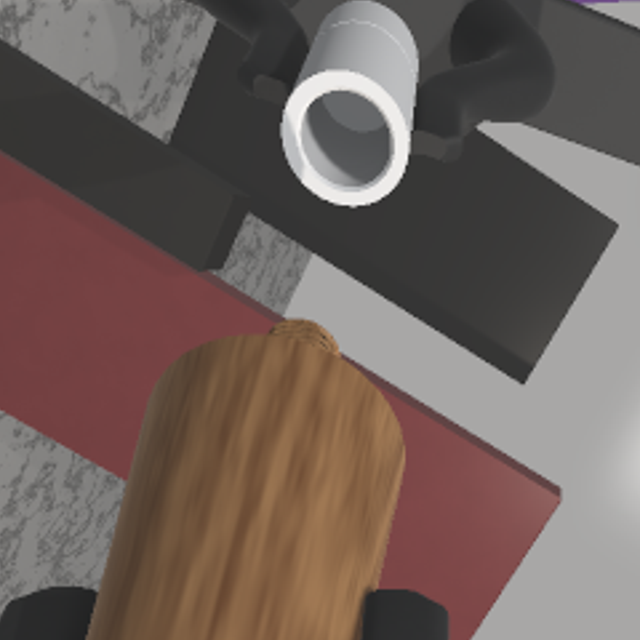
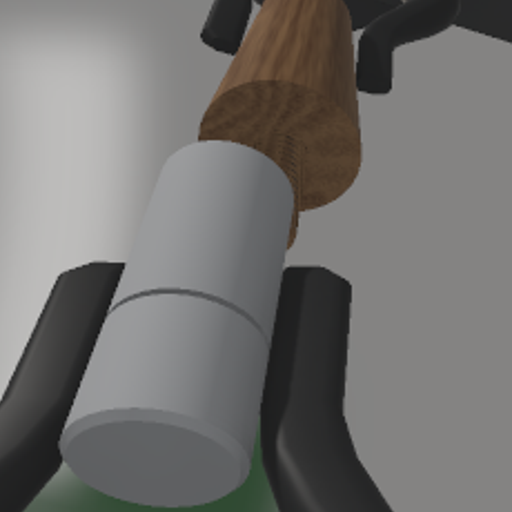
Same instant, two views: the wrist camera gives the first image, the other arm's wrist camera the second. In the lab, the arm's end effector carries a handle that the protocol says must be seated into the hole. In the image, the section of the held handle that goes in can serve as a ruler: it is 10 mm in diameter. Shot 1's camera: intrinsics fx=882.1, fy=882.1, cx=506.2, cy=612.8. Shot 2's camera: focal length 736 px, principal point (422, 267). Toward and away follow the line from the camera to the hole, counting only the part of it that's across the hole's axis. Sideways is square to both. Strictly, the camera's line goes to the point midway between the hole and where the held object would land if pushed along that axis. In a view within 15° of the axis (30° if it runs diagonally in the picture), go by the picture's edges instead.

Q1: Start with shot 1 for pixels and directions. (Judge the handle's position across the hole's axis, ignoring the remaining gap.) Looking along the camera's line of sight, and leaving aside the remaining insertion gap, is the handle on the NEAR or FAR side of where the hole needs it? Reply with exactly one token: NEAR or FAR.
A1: FAR
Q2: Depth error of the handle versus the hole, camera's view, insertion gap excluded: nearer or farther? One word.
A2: farther
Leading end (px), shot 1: (302, 351)
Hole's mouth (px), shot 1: (345, 141)
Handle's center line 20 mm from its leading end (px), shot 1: (280, 440)
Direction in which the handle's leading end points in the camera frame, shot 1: [-0.04, -0.72, 0.69]
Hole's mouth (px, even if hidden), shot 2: (227, 194)
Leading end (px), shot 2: (264, 235)
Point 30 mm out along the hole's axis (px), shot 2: (261, 66)
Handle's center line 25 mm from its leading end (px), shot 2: (283, 141)
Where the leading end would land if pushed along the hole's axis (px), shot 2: (249, 311)
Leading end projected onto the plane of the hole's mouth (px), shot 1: (316, 294)
